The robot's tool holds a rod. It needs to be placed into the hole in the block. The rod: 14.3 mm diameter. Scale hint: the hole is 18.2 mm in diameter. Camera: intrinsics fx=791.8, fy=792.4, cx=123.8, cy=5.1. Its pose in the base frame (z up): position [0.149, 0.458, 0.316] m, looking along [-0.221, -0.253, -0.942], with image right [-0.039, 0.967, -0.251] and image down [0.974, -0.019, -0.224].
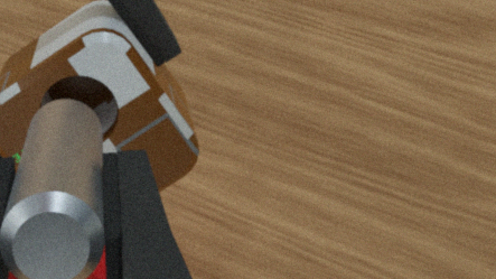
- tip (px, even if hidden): [66, 131]
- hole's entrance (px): [79, 113]
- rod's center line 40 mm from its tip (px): [55, 217]
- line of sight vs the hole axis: 22°
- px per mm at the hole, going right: 4.4
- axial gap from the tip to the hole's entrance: 25 mm
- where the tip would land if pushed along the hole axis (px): [71, 87]
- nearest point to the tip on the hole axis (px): [74, 160]
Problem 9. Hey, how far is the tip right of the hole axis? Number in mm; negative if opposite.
-2
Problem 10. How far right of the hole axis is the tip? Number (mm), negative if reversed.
-2
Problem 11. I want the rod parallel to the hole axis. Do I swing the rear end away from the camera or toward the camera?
away
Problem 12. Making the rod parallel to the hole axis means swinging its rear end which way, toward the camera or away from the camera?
away
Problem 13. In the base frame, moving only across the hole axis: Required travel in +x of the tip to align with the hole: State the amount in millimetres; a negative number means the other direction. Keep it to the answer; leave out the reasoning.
5
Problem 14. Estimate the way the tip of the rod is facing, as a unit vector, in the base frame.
[-0.37, -0.28, -0.89]
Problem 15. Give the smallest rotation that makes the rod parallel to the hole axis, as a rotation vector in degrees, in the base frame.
[0, 5, -2]
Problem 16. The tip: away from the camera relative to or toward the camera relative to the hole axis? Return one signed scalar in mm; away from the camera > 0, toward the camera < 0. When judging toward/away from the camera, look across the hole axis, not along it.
-6
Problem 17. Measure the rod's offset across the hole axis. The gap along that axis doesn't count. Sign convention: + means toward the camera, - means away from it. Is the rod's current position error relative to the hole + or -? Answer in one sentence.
The error is +.
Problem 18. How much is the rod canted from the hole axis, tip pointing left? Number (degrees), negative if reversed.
0
